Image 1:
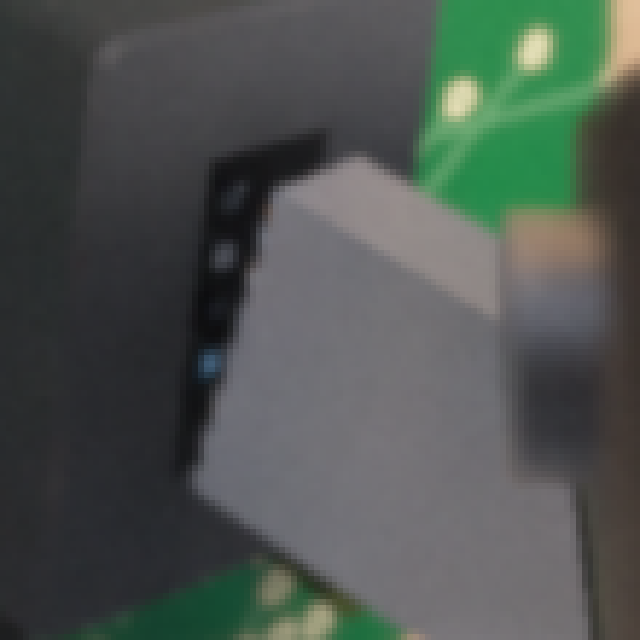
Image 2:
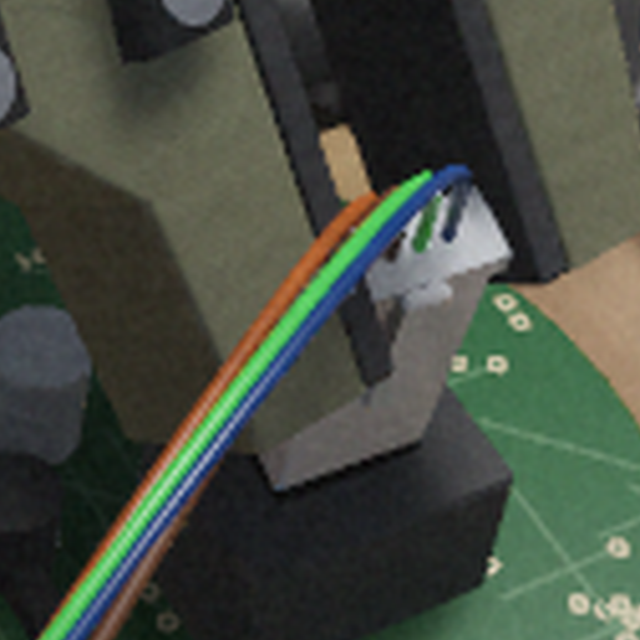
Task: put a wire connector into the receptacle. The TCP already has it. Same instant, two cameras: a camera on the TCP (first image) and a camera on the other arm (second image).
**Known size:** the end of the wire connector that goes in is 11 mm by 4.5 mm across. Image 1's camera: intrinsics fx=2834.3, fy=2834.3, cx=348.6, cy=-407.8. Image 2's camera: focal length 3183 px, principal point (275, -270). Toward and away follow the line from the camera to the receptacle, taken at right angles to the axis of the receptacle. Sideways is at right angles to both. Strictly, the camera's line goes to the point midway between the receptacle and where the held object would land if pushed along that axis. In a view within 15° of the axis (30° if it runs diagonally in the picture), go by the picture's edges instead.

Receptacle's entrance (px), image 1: (249, 303)
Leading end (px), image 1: (270, 317)
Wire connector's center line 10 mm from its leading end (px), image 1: (521, 474)
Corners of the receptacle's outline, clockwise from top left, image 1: (209, 159), (328, 126), (287, 437), (170, 480)
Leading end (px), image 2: (334, 437)
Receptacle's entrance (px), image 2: (331, 448)
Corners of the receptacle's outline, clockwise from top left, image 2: (240, 449), (382, 394), (422, 448), (278, 505)
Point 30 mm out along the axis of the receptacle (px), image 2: (407, 129)
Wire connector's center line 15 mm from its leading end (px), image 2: (373, 332)
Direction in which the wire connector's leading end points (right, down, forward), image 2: [-0.15, 0.61, 0.78]
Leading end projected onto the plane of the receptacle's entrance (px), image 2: (331, 447)
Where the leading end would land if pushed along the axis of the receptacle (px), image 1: (248, 302)
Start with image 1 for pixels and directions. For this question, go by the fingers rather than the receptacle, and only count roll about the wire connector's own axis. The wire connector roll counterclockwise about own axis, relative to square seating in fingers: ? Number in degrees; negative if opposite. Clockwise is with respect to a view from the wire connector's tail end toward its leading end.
-13
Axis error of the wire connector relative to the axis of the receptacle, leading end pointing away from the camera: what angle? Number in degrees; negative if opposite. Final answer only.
-14
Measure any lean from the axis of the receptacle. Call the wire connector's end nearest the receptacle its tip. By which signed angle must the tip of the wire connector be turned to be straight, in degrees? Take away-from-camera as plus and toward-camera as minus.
+14°
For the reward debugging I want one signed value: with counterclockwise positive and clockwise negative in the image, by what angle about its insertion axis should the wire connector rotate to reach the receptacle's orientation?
5°
